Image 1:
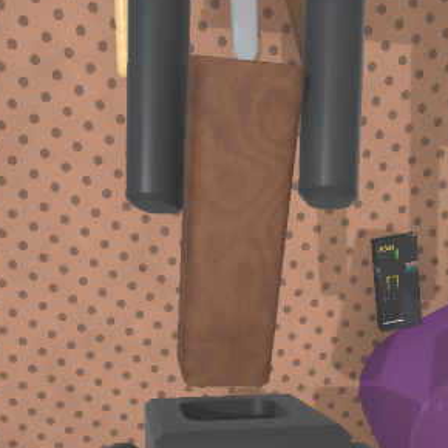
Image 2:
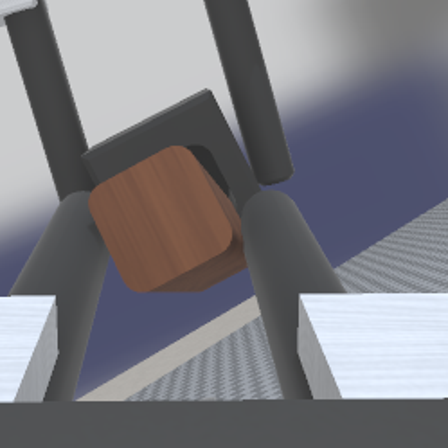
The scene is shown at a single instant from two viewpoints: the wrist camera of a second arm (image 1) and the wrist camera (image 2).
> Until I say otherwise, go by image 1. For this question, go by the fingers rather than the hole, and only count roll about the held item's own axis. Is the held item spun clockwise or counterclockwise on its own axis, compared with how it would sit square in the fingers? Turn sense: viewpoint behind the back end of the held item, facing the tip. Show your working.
Across its tip, its midline runs from (179, 367) to (262, 366)
Square in the fingers, that would run from (182, 359) to (262, 375)
So it's rolled about 27° counterclockwise
So: Counterclockwise
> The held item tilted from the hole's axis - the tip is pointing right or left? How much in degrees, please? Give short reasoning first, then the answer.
Tip at (221, 367)
50 mm back along its center line: (237, 160)
If it were straight, that would be at (220, 160)
The difference has a component of 17.0 px right
At about 4.37 px/mm, that's 17.0 / 4.37 = 3.9 mm
Its back end leans asin(3.9 / 50) = 4° that way, so its tip points left
So: 4° left
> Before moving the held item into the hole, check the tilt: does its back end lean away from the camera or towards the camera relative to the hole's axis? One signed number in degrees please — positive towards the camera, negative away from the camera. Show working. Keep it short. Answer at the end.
If it were straight, the held item would be seen about 83° from end-on
It's seen about 64° from end-on
Its back end leans 83 - 64 = 19° towards the camera, so its tip points away from the camera
So: 19
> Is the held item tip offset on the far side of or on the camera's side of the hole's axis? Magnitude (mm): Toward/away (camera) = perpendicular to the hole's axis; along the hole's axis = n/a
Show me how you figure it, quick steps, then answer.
Tip at (221, 367), hole at (232, 409)
Gap along the axis ≈ 8.4 mm
Pushed straight in, it lands at (222, 399)
Its miss has a component of 9.5 px away from the camera
Scale that way ≈ 0.75 px/mm
Offset = 9.5 / 0.75 = 12.7 mm
So: 12.7 mm to the far side
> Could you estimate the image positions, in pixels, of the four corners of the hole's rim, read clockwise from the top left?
(176, 401), (270, 398), (296, 417), (187, 421)
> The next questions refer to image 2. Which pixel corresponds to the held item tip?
(208, 242)
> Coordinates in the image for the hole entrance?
(184, 196)
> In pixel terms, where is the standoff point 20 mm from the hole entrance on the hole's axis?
(185, 208)
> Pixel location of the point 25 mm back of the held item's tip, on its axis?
(194, 236)
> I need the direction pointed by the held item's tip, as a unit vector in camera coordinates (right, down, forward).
[0.16, 0.19, 0.97]
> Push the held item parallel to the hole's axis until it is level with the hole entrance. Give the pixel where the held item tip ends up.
(206, 236)
